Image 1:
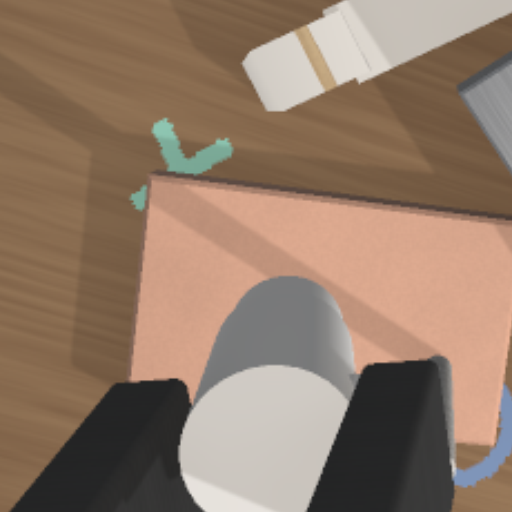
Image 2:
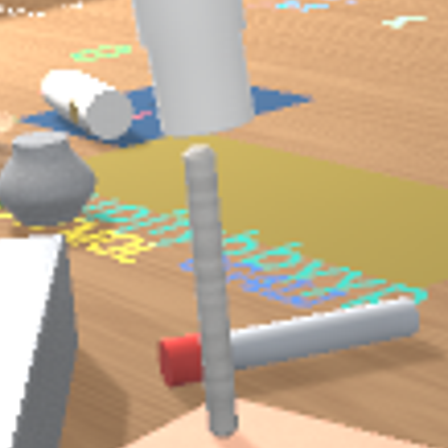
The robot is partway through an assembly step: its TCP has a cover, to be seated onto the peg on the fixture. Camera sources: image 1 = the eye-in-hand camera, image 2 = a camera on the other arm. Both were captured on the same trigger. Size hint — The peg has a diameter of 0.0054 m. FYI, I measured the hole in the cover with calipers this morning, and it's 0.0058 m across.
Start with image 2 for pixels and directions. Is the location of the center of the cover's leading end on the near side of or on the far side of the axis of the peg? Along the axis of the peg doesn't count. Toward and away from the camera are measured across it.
Near side
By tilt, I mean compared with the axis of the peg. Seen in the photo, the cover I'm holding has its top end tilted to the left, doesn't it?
Yes
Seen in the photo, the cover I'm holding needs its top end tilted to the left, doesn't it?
No
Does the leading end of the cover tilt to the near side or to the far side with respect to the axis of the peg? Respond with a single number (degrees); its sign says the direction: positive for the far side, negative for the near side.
-2
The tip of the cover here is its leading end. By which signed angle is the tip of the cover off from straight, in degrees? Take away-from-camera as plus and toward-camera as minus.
-2°
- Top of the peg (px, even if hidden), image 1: (437, 472)
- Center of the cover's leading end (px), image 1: (287, 328)
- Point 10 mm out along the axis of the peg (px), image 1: (437, 499)
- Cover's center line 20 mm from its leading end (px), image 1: (282, 370)
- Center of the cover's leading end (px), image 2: (208, 125)
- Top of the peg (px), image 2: (198, 147)
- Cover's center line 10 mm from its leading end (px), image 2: (197, 59)
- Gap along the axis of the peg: 11.4 mm
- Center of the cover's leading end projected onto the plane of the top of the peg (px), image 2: (214, 197)
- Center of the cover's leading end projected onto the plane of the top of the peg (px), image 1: (297, 308)
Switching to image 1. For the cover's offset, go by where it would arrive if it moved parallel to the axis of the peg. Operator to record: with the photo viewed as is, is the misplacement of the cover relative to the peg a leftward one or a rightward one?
Leftward
